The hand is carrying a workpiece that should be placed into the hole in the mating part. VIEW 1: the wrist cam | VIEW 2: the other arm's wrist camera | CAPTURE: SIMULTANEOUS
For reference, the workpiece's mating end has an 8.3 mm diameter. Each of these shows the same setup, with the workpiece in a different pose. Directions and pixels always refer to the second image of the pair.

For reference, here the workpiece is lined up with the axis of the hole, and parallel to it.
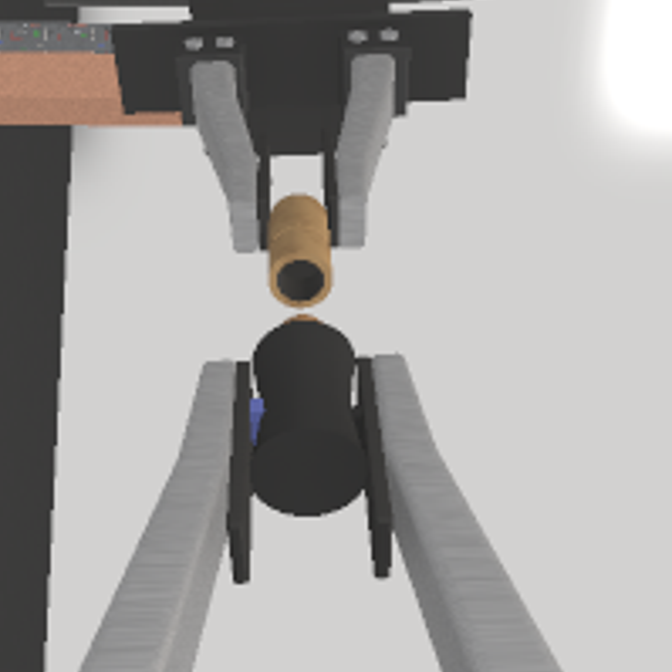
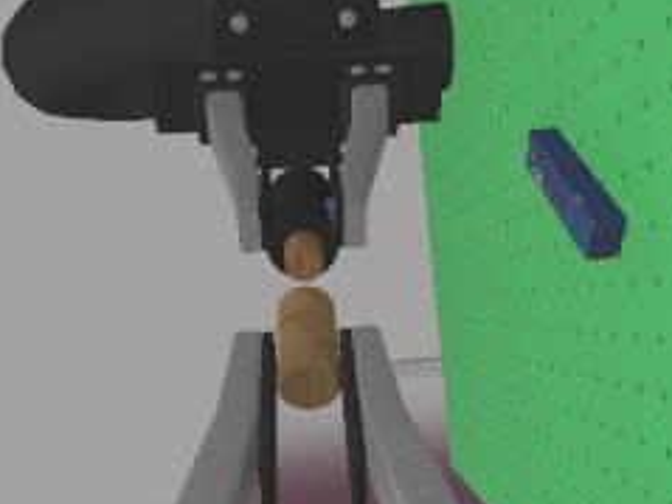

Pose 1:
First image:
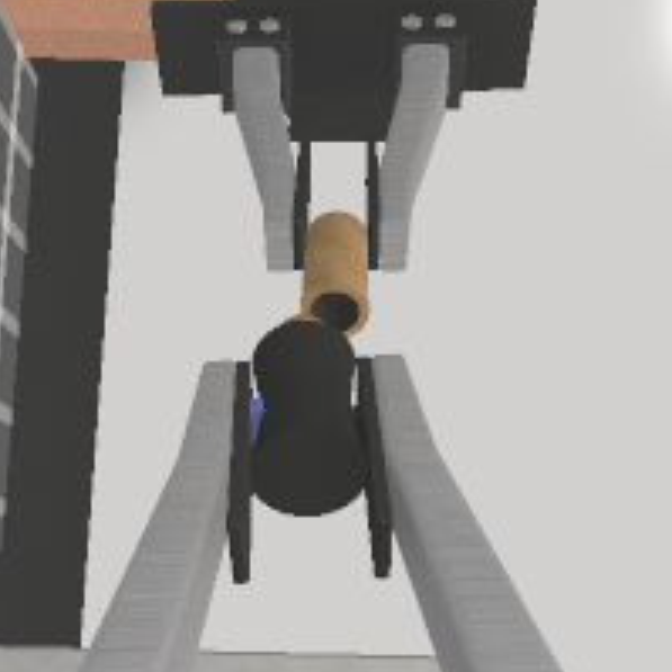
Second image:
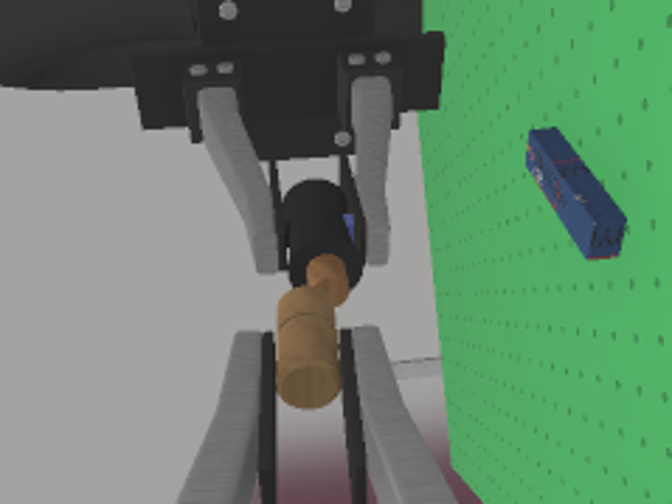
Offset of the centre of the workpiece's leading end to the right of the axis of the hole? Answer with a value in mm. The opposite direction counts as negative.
+5
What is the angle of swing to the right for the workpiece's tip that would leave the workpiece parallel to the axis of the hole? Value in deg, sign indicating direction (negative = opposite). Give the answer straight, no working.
-4
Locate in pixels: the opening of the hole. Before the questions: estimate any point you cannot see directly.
(305, 310)
